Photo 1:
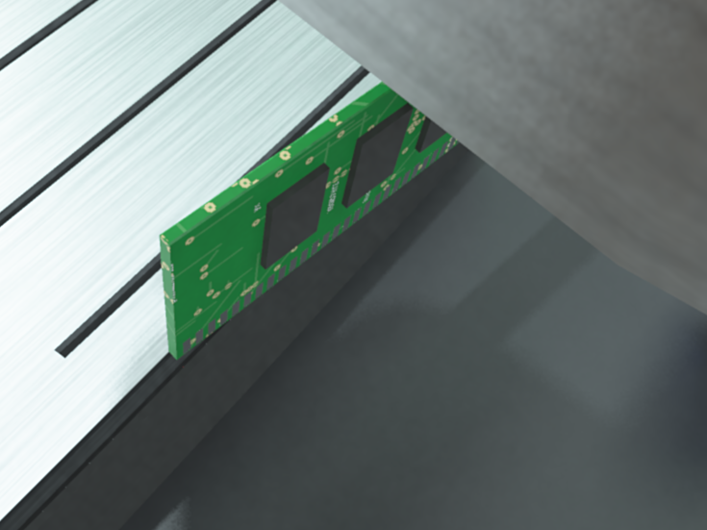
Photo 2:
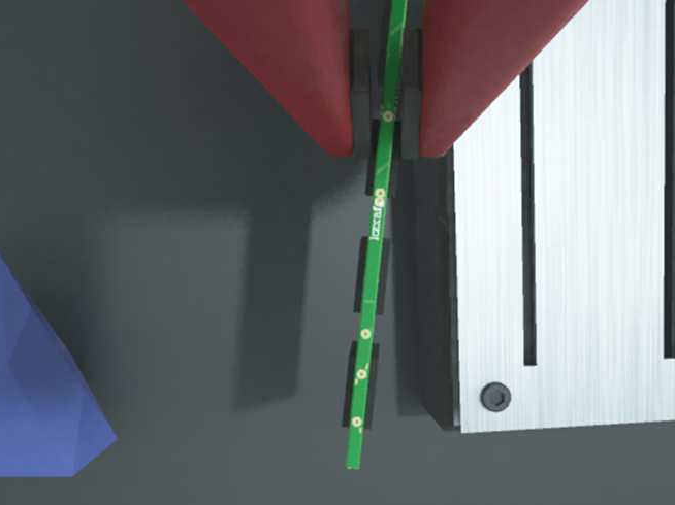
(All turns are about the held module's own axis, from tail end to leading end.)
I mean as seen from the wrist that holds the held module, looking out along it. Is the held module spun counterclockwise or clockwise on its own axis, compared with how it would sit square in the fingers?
clockwise
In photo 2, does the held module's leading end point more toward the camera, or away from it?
away
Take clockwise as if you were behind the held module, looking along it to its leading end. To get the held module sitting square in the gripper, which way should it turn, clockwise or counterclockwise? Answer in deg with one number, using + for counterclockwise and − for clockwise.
+6
